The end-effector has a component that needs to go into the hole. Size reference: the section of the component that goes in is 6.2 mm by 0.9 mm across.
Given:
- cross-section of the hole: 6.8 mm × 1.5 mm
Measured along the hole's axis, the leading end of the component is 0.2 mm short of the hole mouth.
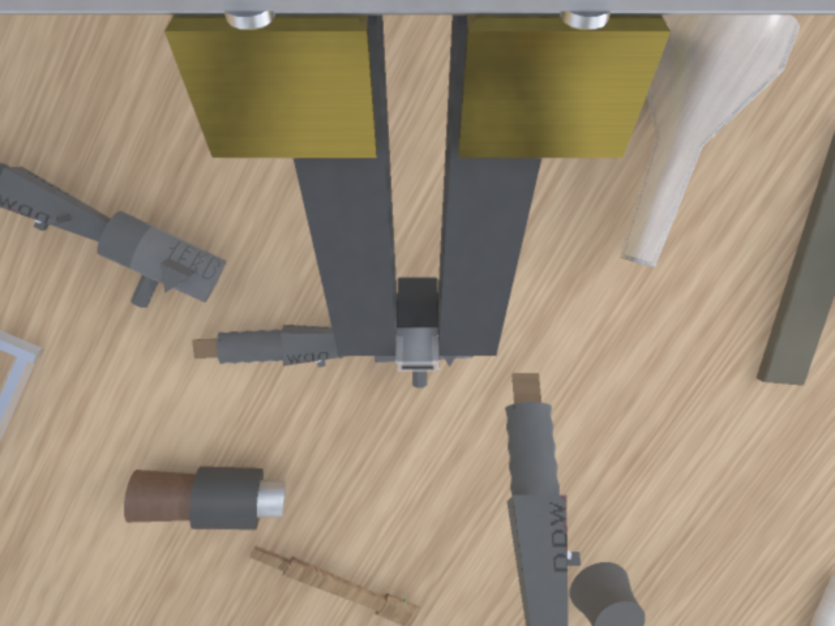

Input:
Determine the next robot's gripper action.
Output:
Tilt the component's tail end 5 degrees to the near side, pivoting on its tip. Shift the component 0.0248 m left and 0.0053 m to the near side. Then guide it straight in.
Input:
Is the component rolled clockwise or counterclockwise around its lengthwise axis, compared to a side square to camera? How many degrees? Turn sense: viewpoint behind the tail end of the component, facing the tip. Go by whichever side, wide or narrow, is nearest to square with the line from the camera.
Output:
clockwise, 11 degrees
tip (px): [525, 373]
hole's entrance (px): [417, 367]
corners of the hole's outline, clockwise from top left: [402, 366], [432, 366], [432, 369], [402, 369]
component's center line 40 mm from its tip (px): [540, 559]
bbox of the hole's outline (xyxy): [402, 366, 432, 369]
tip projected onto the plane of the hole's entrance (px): [525, 372]
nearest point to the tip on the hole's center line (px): [417, 368]
